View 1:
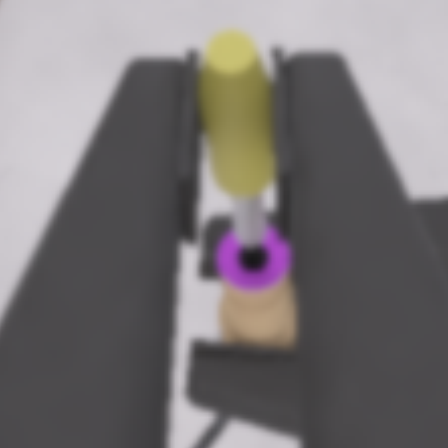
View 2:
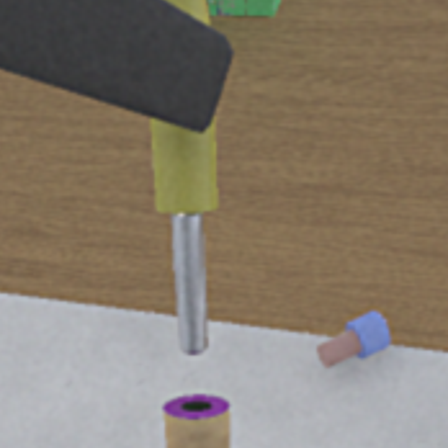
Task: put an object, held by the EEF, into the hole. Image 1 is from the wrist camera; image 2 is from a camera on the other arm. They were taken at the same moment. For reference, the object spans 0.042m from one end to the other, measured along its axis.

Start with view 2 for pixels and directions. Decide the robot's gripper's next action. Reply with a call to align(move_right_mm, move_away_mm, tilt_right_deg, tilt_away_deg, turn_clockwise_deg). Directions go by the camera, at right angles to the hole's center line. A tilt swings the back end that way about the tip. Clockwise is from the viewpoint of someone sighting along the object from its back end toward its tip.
align(0.0, 0.0, 0, 0, 0)
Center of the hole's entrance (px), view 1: (253, 257)
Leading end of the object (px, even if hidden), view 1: (250, 233)
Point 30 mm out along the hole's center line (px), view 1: (242, 151)
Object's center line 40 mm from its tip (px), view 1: (232, 64)
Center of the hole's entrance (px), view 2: (196, 406)
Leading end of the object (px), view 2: (193, 351)
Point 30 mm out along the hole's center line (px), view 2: (185, 171)
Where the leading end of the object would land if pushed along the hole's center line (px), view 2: (196, 406)
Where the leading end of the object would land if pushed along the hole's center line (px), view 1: (253, 257)
